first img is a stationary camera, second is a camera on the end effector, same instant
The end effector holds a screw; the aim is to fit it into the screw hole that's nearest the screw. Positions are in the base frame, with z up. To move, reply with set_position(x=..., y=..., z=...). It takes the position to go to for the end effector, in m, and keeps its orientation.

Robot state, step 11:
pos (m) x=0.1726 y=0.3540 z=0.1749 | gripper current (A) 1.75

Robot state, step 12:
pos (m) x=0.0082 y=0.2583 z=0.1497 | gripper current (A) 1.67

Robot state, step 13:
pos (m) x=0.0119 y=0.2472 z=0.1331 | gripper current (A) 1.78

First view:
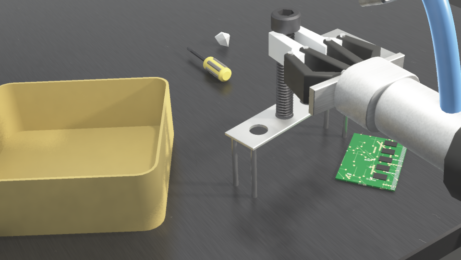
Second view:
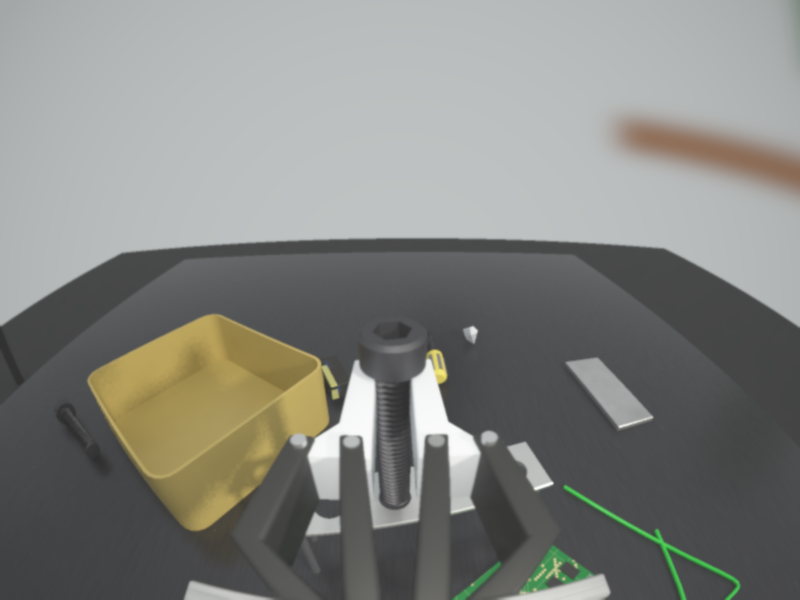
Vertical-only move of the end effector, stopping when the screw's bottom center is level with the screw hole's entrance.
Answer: set_position(x=0.0119, y=0.2472, z=0.1314)
